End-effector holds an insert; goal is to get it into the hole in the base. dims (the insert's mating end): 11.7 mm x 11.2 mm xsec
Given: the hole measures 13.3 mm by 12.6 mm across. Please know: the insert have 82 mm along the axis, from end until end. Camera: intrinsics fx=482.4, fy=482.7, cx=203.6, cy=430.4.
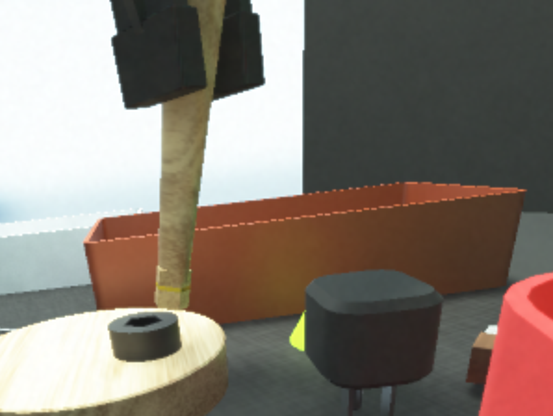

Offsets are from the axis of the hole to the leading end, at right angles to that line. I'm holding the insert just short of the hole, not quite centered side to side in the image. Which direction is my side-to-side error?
Rightward.

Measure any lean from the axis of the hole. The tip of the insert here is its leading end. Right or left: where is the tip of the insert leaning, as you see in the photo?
left
